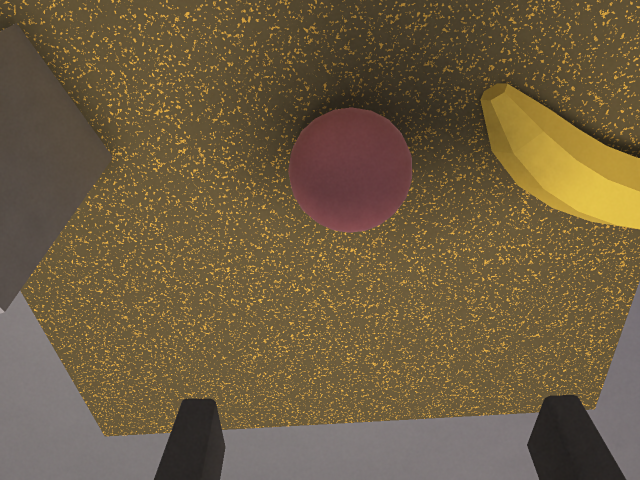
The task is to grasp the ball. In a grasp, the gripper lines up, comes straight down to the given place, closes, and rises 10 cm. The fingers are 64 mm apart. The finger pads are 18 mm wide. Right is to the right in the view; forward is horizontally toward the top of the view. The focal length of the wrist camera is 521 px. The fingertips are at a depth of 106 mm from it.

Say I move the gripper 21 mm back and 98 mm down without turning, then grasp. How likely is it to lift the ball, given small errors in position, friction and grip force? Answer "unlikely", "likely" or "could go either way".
unlikely
